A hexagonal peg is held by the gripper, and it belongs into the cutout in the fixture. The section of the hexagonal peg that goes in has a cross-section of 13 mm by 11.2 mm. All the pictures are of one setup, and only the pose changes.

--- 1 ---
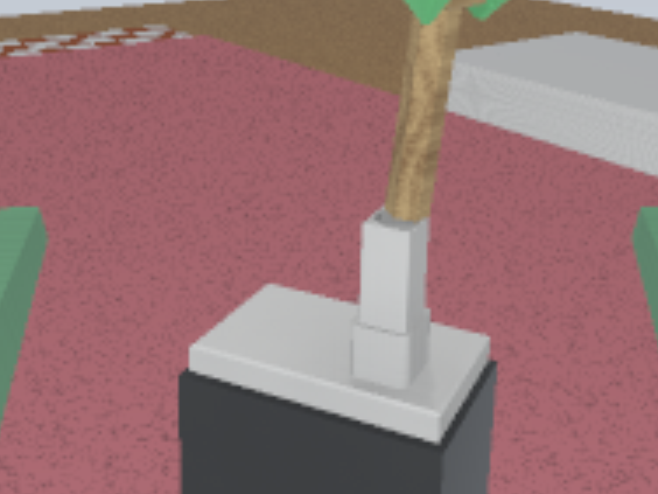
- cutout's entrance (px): [396, 218]
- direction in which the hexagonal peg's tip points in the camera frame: [-0.12, 0.95, 0.28]

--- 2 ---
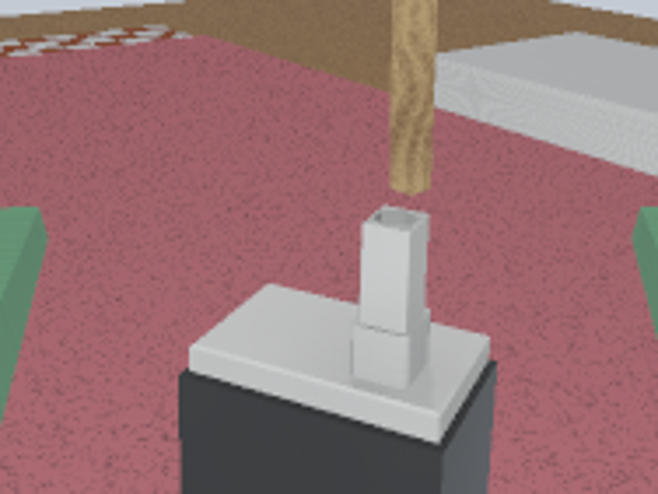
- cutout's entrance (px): [396, 218]
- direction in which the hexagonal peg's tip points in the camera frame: [0.02, 0.85, 0.52]

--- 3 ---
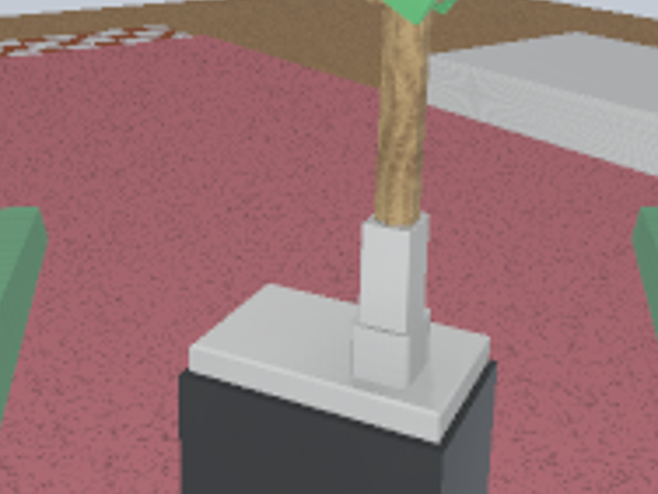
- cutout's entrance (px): [396, 218]
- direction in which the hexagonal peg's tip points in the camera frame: [-0.04, 0.97, 0.24]
